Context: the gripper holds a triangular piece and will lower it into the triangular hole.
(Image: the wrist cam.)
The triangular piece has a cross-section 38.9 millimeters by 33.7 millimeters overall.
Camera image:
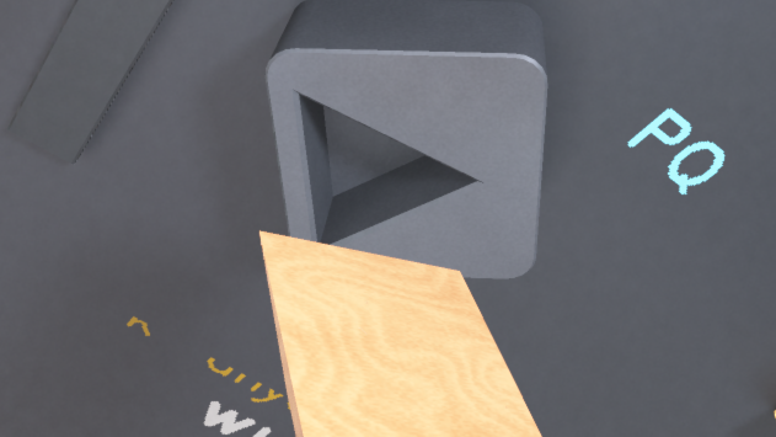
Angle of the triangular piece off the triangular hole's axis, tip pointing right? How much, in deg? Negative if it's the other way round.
-21

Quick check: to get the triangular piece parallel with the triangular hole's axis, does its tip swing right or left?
right

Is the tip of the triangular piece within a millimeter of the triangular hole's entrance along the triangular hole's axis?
no
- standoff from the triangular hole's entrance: 37.4 mm
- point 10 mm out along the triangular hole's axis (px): [357, 210]
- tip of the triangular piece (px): [338, 301]
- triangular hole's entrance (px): [364, 180]
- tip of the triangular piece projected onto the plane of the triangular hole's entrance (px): [368, 172]

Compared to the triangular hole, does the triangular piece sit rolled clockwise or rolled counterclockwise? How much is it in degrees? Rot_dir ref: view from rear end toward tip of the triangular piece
0°

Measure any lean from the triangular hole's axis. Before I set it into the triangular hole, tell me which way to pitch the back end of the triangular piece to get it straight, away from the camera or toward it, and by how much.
Away from the camera by 6°

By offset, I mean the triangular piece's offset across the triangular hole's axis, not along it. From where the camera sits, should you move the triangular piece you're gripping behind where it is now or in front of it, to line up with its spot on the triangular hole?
Behind

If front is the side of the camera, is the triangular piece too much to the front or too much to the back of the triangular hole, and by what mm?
Too much to the front, 2.6 mm.
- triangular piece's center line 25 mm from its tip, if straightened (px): [310, 425]
